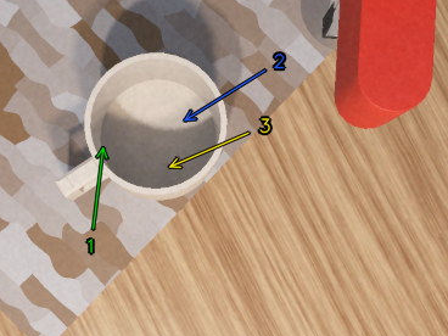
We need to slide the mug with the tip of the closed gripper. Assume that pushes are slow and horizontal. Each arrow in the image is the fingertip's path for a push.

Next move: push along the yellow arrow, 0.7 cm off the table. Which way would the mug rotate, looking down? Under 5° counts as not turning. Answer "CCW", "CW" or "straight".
CW

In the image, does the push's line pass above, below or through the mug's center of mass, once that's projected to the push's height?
Below it

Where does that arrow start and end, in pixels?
From (248, 132) to (170, 166)
